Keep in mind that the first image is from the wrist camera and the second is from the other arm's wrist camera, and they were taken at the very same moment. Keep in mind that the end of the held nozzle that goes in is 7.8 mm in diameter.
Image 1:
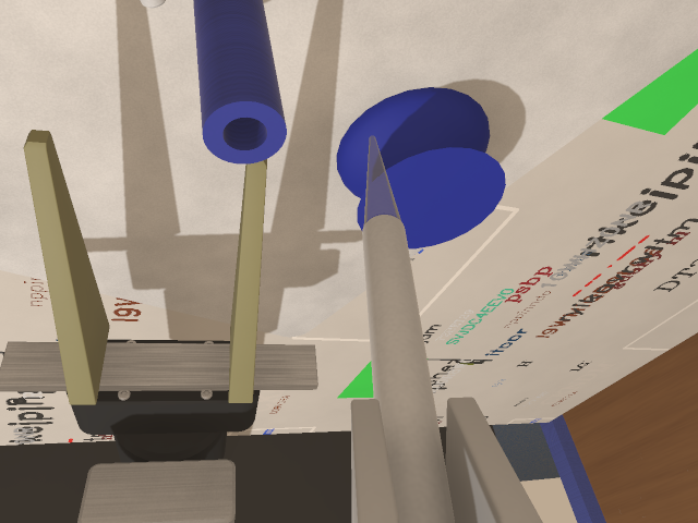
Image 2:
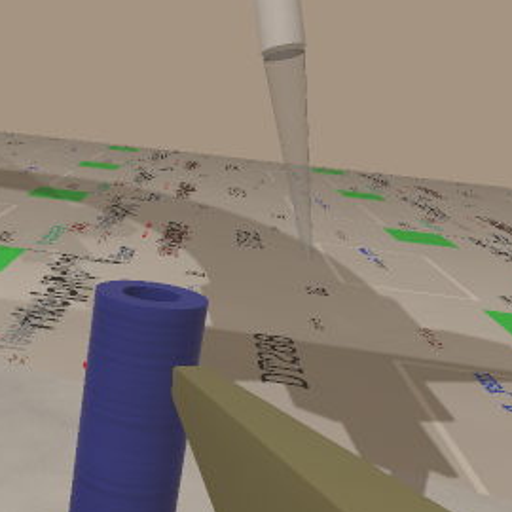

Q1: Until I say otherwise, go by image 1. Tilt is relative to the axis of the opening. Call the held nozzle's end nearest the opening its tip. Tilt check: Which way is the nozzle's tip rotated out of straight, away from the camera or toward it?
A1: The tip is rotated 18° away from the camera.
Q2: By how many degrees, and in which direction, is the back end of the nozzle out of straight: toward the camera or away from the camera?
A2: 18°, toward the camera
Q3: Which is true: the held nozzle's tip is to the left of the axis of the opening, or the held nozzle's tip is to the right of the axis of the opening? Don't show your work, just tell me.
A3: right
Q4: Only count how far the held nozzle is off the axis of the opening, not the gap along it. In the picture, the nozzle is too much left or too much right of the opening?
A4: Too much right
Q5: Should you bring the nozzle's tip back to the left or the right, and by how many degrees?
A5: The left, 7°
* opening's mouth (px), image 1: [245, 134]
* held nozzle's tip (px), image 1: [372, 138]
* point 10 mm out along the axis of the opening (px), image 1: [248, 162]
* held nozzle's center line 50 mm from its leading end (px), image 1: [387, 262]
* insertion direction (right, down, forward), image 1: [-0.19, -0.81, 0.55]
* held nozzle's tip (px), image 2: [308, 260]
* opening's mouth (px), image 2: [151, 293]
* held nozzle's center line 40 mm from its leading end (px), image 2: [283, 52]
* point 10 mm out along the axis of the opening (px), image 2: [158, 241]
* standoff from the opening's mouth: 7.8 mm
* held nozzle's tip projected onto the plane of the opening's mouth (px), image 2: [301, 299]
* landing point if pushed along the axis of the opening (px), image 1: [366, 117]
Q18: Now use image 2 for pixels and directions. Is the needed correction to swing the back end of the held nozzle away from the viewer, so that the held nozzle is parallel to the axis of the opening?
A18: no
